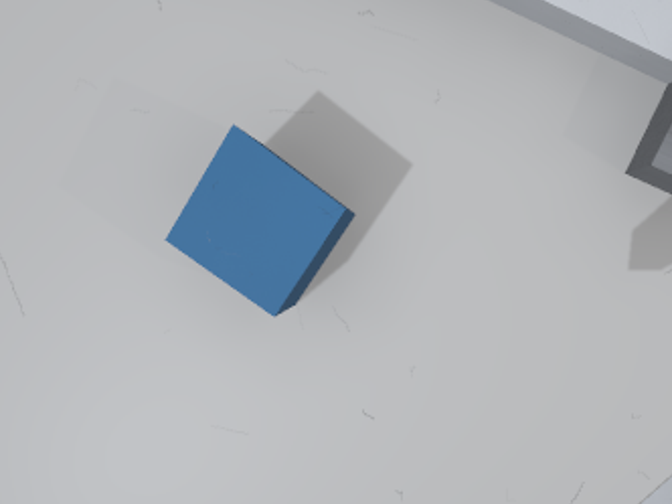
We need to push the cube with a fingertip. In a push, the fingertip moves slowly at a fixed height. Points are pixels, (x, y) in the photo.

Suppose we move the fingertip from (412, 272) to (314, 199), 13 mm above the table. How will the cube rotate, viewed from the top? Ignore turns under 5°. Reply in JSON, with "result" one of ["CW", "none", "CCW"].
{"result": "CCW"}
